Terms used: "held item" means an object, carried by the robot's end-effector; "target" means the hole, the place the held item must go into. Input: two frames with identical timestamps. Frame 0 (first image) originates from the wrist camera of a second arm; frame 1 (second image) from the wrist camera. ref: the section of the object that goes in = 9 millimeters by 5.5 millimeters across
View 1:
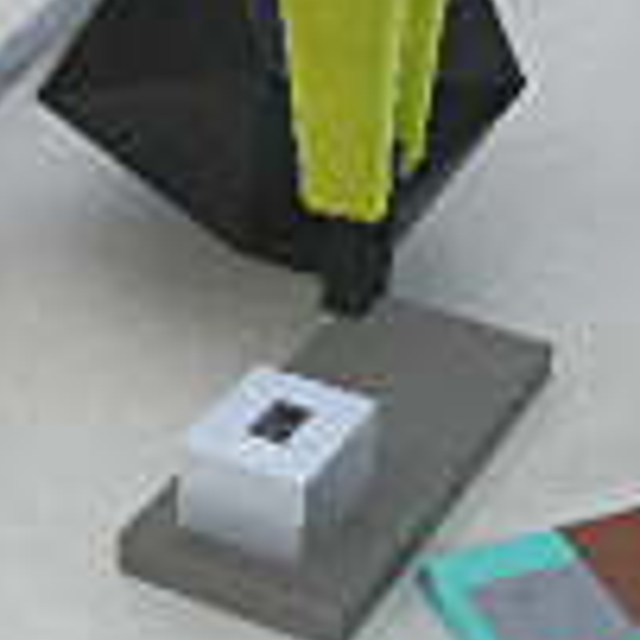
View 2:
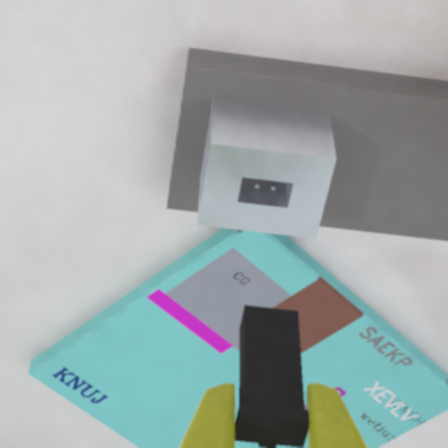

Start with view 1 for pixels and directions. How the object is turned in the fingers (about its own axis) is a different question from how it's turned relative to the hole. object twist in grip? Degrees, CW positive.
+9°

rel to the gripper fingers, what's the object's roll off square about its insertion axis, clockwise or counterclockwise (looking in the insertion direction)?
clockwise

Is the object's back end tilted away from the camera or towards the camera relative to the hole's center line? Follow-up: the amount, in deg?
0 degrees

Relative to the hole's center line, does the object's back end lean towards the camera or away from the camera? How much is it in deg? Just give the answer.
0 degrees

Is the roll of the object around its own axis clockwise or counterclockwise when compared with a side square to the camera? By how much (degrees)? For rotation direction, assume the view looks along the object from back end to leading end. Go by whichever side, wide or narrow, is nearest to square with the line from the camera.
Unclear from this view: probably between 45 degrees clockwise and 5 degrees clockwise. I'd look again from closer, or from another side.

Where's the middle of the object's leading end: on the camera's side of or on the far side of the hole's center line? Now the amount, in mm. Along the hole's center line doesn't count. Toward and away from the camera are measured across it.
camera's side, 2.4 mm

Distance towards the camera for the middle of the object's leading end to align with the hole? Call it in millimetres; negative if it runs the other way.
-2.4
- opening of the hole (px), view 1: [280, 421]
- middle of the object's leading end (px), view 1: [355, 301]
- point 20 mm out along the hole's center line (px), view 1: [285, 294]
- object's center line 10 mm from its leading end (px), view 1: [359, 233]
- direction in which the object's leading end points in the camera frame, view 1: [0.02, 0.80, 0.60]
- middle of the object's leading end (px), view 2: [268, 318]
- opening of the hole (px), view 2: [265, 192]
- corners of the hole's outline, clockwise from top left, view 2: [242, 177], [293, 183], [287, 208], [237, 202]
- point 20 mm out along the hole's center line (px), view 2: [268, 272]
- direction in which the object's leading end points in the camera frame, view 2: [0.00, -0.50, 0.86]
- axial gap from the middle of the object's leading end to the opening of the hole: 21.1 mm
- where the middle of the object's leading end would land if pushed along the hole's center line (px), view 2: [265, 231]
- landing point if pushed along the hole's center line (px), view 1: [346, 436]
